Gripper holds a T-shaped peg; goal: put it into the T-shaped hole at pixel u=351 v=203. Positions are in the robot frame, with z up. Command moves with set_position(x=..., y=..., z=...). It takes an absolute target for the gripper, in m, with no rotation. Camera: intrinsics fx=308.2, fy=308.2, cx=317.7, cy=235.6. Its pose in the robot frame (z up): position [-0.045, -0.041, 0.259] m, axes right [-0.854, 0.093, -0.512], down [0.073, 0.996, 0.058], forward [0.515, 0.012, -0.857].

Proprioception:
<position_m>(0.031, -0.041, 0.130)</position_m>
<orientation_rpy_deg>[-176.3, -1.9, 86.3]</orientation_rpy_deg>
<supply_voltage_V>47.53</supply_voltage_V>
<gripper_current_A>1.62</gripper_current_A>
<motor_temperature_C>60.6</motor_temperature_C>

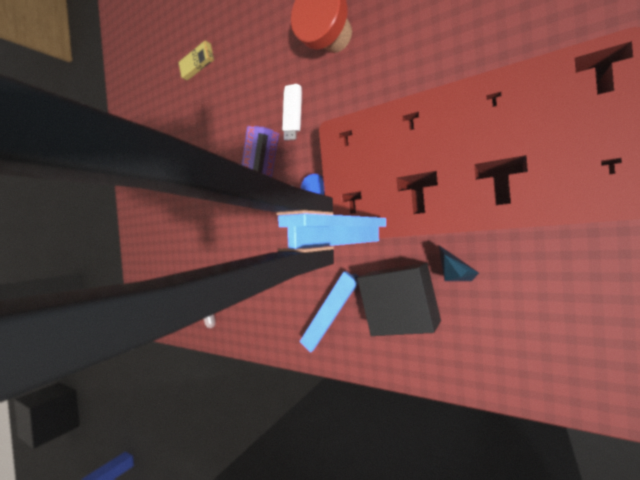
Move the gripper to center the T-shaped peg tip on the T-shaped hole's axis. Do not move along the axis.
set_position(x=0.051, y=-0.062, z=0.130)
